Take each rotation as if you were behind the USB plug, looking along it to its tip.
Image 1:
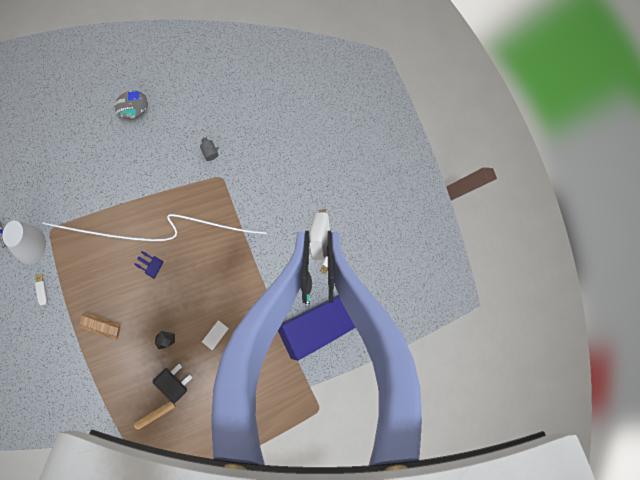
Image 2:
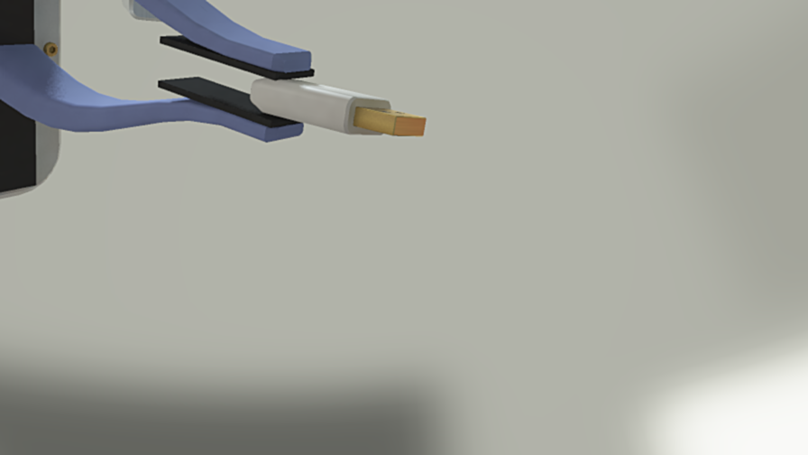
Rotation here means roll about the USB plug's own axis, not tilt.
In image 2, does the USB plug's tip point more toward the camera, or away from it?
Toward
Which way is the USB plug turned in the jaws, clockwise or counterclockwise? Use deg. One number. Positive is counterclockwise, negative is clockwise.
7
